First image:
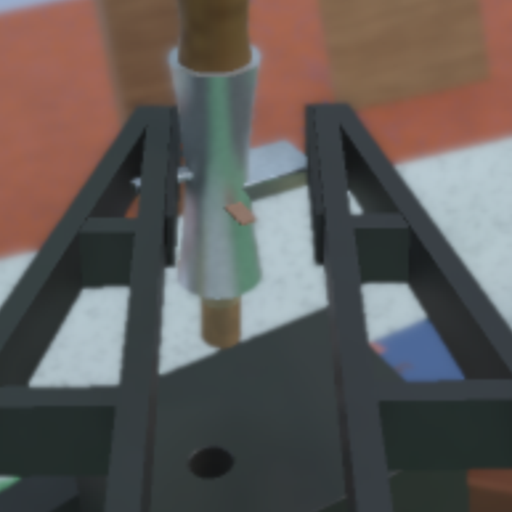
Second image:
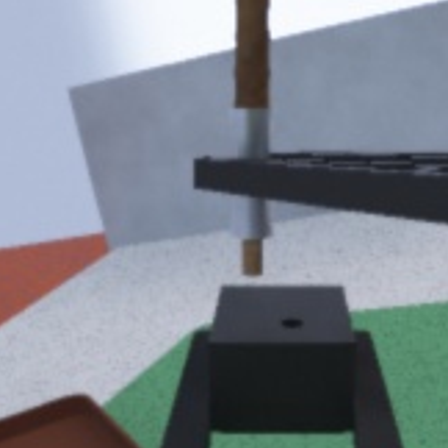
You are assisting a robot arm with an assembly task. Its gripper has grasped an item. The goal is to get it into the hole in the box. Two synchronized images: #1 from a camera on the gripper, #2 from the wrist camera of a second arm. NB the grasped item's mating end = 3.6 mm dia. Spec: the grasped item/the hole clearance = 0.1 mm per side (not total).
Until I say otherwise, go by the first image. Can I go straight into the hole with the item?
Not yet. Tilt the item's back end 4° left, pivoting on its leading end. Shift the item 2.2 mm left and 8.0 mm to the near side. Then guide it straight in.
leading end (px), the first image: (221, 336)
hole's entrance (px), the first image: (210, 461)
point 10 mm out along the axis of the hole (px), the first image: (199, 369)
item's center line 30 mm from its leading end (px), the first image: (214, 27)
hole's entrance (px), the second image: (291, 323)
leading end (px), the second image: (252, 274)
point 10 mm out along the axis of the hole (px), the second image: (291, 264)
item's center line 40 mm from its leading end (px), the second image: (252, 31)
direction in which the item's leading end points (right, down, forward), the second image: [0.00, 1.00, 0.05]
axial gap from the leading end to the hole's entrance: 6.7 mm
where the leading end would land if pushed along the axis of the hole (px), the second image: (252, 312)
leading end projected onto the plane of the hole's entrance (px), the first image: (228, 396)
